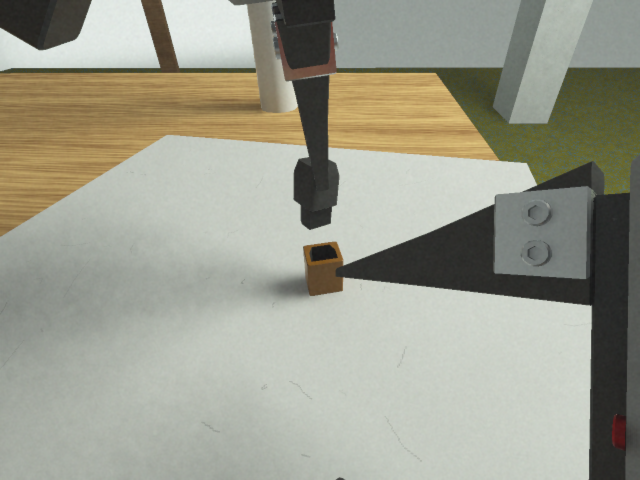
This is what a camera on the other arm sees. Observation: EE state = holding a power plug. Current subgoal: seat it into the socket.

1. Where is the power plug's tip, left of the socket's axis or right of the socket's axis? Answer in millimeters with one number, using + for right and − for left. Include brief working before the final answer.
Tip at (313, 222), socket at (322, 252)
Gap along the axis ≈ 14.4 mm
Pushed straight in, it lands at (315, 243)
Its miss has a component of 7.2 px left
Scale that way ≈ 1.82 px/mm
Offset = 7.2 / 1.82 = 4.0 mm
=> -4.0

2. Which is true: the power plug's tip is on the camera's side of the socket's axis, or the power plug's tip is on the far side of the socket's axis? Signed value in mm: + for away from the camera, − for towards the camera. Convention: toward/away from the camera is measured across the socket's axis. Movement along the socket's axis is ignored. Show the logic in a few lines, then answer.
Tip at (313, 222), socket at (322, 252)
Gap along the axis ≈ 14.4 mm
Pushed straight in, it lands at (315, 243)
Its miss has a component of 9.1 px away from the camera
Scale that way ≈ 1.14 px/mm
Offset = 9.1 / 1.14 = 8.0 mm
=> +8.0

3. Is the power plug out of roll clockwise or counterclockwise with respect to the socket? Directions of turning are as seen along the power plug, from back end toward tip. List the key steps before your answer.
Across its tip, its midline runs from (303, 225) to (324, 219)
Matched to the socket, that would run from (301, 222) to (326, 222)
So it's rolled about 26° counterclockwise
=> Counterclockwise

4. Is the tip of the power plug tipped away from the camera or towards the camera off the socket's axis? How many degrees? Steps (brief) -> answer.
Tip at (313, 222)
10 mm back along its center line: (314, 205)
If it were straight, that would be at (312, 206)
The difference has a component of 1.1 px away from the camera
At about 1.03 px/mm, that's 1.1 / 1.03 = 1.1 mm
Its back end leans asin(1.1 / 10) = 6° that way, so its tip points towards the camera
=> 6° towards

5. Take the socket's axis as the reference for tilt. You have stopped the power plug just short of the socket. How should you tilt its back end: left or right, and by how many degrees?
Left, 6°

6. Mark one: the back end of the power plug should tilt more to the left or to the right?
left

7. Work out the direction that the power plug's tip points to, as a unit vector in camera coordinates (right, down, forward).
[-0.08, 0.84, 0.53]

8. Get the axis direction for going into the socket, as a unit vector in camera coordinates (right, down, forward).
[0.01, 0.78, 0.62]

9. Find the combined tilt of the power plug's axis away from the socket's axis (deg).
8
